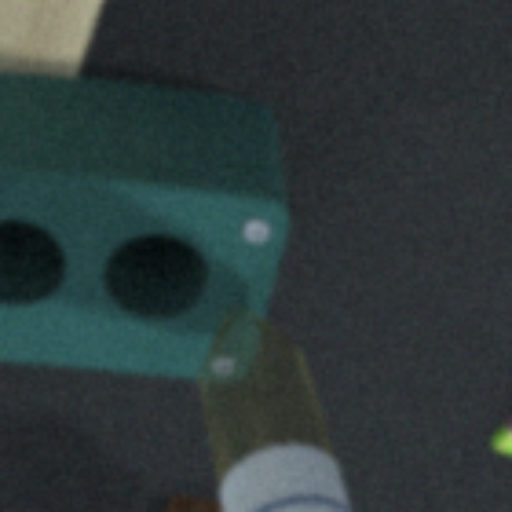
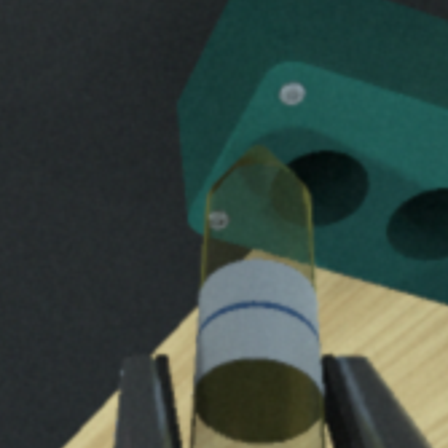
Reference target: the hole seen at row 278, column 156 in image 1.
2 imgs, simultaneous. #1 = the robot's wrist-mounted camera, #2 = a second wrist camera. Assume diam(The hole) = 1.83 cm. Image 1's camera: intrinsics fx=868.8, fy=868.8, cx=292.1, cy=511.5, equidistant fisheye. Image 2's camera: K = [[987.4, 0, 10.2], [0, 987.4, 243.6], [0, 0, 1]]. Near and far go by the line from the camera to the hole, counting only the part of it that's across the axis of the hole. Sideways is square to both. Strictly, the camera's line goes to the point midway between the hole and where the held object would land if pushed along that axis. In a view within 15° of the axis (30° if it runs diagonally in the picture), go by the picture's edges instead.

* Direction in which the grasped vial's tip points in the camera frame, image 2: [0.19, -0.63, 0.75]

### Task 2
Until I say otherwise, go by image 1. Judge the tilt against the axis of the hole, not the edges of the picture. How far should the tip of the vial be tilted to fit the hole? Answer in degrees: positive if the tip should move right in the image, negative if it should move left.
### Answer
+7°

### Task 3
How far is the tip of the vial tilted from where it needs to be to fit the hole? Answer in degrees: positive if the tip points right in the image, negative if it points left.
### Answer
-7°
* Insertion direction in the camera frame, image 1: [-0.08, -0.78, 0.62]
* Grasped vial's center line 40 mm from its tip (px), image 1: (280, 485)
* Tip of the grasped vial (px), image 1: (237, 315)
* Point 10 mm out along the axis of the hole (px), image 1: (154, 313)
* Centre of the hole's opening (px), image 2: (319, 189)
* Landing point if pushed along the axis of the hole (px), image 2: (256, 148)
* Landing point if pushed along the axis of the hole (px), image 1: (237, 308)
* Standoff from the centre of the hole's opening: 1.9 mm
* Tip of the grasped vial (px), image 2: (257, 154)

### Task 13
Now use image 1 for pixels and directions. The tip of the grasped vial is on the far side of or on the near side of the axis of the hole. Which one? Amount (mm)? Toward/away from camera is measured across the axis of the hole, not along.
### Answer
Far side, 6.9 mm

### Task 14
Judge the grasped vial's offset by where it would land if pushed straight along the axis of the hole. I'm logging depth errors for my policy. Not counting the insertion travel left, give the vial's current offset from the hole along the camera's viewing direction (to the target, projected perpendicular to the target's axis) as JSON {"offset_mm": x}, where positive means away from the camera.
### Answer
{"offset_mm": 6.9}
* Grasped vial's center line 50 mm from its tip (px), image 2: (257, 348)

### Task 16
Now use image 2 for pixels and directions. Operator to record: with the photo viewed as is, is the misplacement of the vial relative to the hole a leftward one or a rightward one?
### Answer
Leftward

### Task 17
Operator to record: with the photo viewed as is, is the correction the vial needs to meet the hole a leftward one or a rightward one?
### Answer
Rightward
